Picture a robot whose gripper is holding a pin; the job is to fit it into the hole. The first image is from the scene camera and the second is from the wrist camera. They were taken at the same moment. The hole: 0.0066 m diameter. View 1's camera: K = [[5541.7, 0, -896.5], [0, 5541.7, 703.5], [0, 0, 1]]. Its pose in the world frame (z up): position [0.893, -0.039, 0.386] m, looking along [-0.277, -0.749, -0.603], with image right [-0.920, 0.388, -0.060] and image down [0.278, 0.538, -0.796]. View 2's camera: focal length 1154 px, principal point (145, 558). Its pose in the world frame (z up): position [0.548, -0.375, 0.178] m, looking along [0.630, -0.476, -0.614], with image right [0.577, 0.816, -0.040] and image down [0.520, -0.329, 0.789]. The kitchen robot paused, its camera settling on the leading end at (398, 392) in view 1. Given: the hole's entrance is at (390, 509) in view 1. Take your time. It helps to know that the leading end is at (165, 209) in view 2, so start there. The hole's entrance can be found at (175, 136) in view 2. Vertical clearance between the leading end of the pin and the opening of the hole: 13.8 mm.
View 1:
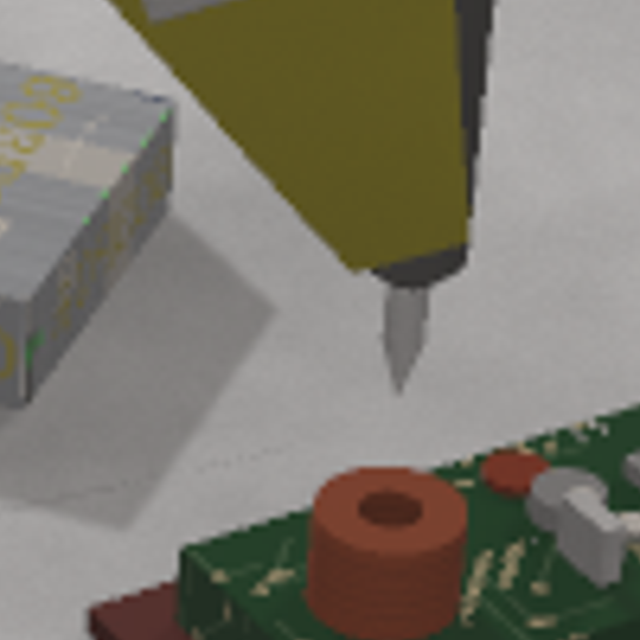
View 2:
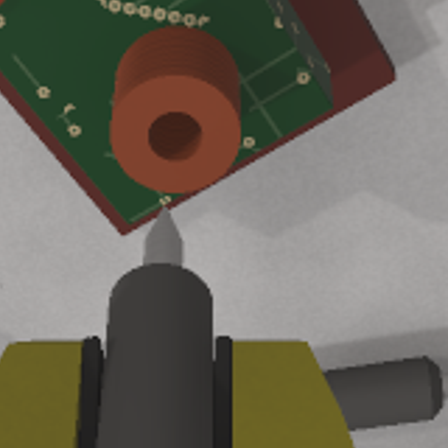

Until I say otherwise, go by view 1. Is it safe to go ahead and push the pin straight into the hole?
Yes. It's lined up and straight, so guide it straight in.

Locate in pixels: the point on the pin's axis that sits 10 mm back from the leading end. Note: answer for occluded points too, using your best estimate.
(406, 308)

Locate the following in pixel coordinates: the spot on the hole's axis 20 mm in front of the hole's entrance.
(406, 345)

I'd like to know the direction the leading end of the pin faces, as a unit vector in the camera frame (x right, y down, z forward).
[0.06, 0.79, 0.61]

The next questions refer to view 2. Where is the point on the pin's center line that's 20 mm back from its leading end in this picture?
(160, 328)

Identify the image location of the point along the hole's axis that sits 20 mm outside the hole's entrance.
(170, 241)

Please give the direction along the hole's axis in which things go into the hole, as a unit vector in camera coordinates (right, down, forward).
[0.04, -0.79, 0.61]

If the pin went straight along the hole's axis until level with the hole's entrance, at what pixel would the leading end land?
(168, 139)

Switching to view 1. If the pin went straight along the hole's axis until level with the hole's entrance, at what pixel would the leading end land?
(387, 504)

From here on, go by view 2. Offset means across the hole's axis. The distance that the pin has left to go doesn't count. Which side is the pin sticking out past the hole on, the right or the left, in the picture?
left

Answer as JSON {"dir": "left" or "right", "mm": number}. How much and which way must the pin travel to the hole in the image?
{"dir": "right", "mm": 0.8}
